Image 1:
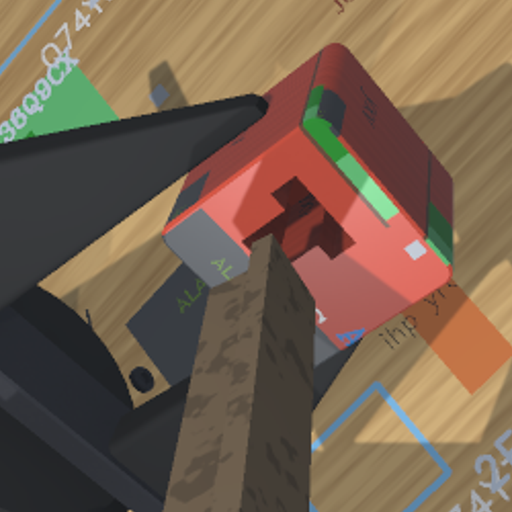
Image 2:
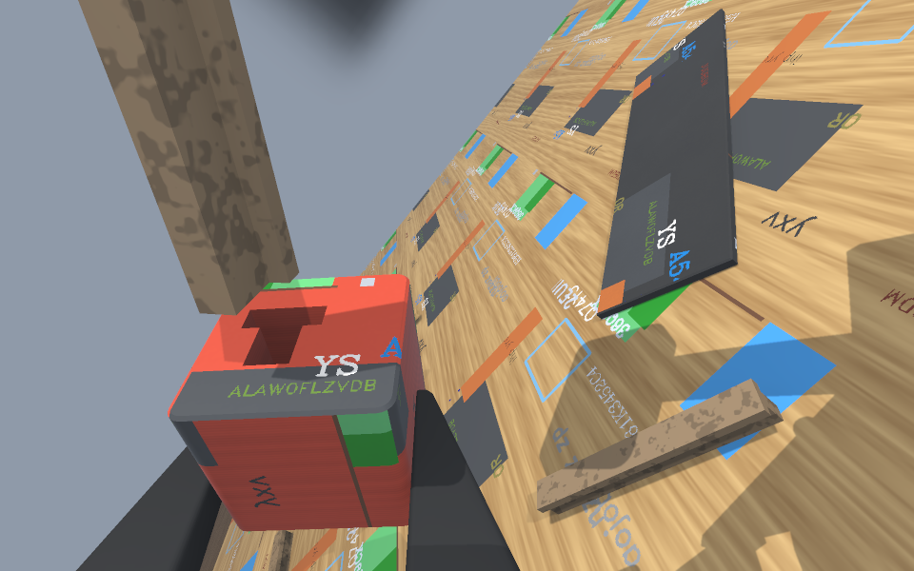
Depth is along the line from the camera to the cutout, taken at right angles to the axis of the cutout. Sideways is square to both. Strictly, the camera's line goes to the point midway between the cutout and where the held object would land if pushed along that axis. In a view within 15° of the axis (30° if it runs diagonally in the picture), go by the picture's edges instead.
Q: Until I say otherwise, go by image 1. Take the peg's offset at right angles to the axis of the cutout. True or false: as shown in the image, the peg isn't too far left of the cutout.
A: False
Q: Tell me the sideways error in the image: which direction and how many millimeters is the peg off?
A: Left, 2 mm
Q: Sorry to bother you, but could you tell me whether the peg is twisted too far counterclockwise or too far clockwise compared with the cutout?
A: Clockwise
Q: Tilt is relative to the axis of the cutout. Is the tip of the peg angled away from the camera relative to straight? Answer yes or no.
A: yes
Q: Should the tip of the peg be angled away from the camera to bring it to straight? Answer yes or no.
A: no
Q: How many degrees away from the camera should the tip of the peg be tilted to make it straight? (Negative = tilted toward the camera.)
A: -5.8°
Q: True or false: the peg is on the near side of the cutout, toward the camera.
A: False
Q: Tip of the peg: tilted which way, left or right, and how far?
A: 3.7° to the left
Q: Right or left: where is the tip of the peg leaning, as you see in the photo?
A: left
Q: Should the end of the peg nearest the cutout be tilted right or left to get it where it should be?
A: right
